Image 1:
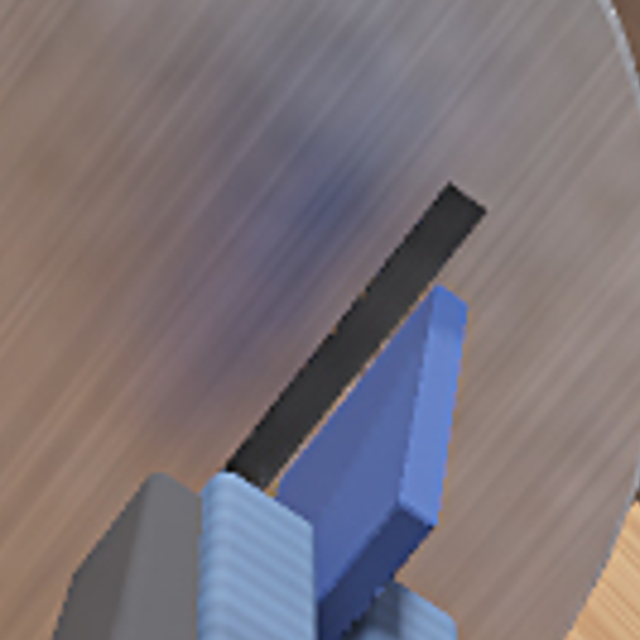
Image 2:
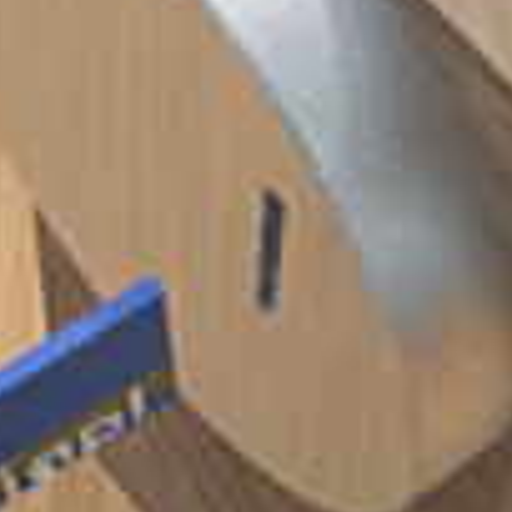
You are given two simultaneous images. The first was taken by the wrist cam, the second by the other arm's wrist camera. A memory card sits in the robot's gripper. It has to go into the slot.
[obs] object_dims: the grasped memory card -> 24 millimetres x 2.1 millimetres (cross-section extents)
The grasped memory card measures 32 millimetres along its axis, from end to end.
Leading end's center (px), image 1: (323, 454)
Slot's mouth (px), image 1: (340, 357)
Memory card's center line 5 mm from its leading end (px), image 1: (315, 486)
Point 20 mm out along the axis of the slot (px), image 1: (345, 480)
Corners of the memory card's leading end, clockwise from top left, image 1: (437, 281), (468, 303), (215, 618), (185, 597)
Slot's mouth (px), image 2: (269, 258)
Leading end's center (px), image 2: (167, 337)
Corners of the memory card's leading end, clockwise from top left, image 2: (153, 273), (166, 291), (179, 395), (168, 379)
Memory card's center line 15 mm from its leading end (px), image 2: (31, 421)
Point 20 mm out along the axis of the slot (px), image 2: (99, 374)
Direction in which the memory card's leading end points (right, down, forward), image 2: [0.84, -0.52, 0.17]
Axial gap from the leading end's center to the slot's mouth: 12 mm
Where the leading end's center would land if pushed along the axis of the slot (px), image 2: (269, 267)
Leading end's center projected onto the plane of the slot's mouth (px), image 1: (322, 381)
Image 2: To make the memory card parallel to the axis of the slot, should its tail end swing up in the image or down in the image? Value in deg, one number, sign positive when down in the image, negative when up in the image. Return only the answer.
2.7
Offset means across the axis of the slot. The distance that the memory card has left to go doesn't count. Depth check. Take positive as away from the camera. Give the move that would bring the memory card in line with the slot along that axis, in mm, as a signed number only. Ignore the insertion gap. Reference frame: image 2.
-2
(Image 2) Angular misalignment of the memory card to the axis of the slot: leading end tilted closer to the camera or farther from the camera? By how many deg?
Closer, 4.7°
